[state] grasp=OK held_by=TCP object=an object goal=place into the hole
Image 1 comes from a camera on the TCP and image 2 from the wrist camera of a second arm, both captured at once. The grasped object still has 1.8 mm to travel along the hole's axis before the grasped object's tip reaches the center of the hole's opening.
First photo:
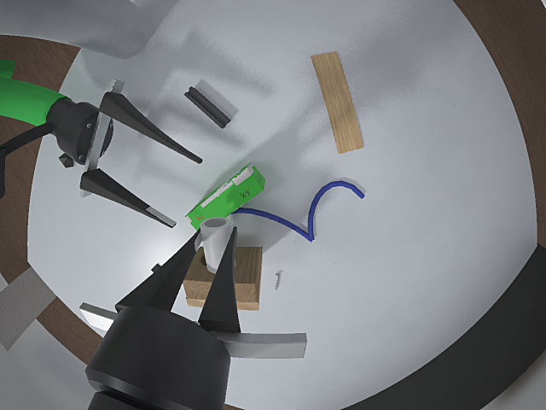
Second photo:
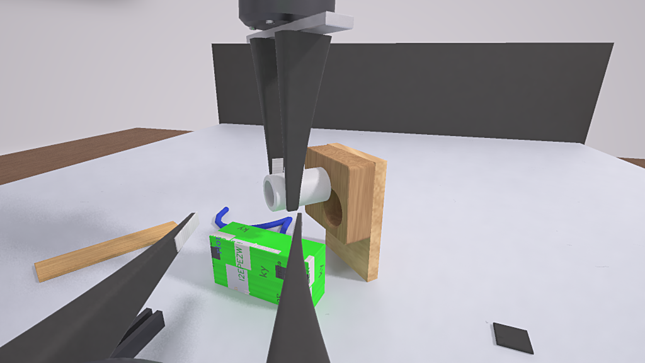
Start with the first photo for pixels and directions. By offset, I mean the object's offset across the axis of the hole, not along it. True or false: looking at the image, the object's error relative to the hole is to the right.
True
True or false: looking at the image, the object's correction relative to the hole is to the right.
False
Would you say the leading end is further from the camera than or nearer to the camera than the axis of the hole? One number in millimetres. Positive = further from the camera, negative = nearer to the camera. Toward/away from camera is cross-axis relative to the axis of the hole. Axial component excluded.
-20.1
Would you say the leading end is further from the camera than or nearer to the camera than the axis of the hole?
Nearer
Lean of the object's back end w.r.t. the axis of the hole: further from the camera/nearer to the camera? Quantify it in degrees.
0°
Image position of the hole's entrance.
(214, 257)
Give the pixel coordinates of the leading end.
(221, 265)
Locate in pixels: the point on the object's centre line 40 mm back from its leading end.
(216, 228)
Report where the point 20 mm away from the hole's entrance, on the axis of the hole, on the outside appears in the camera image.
(212, 240)
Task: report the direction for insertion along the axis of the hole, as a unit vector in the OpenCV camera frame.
[0.01, 0.95, 0.33]
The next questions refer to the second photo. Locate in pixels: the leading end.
(322, 184)
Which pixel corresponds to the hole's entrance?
(330, 208)
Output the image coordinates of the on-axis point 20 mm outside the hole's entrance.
(308, 212)
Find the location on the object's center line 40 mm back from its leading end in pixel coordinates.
(276, 192)
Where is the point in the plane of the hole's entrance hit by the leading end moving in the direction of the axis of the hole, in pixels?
(324, 183)
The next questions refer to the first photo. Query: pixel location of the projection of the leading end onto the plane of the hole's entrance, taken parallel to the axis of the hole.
(221, 267)
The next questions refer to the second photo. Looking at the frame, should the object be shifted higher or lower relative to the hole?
Lower
